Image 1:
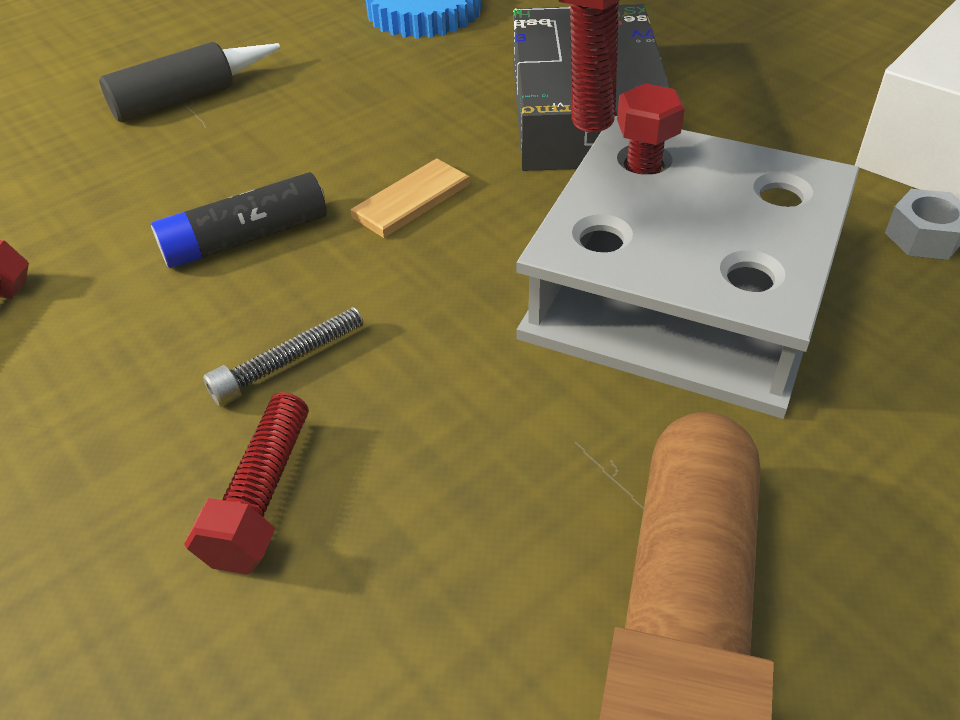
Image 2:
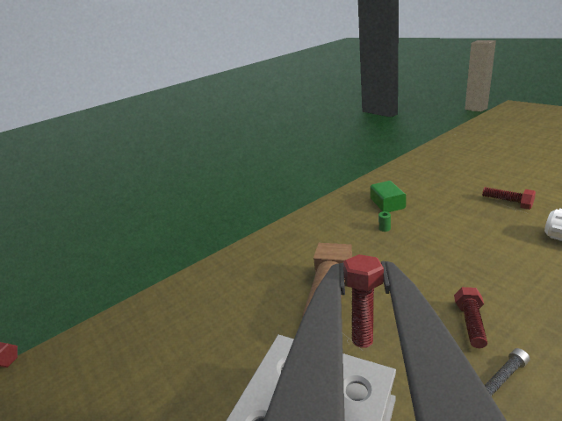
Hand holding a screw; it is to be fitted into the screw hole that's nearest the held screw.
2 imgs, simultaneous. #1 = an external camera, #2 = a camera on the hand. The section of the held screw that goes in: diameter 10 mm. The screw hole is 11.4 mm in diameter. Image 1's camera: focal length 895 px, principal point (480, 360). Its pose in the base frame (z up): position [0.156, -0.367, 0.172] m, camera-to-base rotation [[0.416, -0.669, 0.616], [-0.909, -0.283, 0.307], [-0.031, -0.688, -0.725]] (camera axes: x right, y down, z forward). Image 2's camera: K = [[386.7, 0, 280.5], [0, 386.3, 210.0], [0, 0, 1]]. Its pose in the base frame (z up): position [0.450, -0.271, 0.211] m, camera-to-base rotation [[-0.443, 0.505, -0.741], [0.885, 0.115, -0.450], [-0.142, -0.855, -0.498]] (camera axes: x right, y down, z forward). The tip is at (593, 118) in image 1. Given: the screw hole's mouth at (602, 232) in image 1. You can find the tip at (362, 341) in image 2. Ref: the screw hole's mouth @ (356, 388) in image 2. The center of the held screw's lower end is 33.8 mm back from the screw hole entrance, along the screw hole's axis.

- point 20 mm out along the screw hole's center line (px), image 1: (608, 166)
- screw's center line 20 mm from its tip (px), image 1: (594, 43)
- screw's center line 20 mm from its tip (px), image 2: (362, 306)
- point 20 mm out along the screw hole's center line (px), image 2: (354, 362)
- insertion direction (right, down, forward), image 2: [0.14, 0.86, 0.50]
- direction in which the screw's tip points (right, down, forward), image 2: [0.07, 0.93, 0.37]
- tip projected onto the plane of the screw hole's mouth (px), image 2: (364, 386)
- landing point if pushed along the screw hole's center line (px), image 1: (585, 236)

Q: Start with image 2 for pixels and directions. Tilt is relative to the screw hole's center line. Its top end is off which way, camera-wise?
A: Away from the camera.

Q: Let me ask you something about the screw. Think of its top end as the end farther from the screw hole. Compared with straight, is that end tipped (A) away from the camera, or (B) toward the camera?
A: A

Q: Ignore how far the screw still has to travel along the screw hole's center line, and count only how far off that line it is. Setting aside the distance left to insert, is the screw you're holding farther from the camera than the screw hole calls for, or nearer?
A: Farther

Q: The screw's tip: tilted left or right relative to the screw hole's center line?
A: left

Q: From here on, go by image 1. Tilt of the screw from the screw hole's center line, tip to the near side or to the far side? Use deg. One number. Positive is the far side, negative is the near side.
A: 9

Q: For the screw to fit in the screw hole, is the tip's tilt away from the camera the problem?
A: Yes

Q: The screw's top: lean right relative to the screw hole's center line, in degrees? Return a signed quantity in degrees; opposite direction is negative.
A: -3
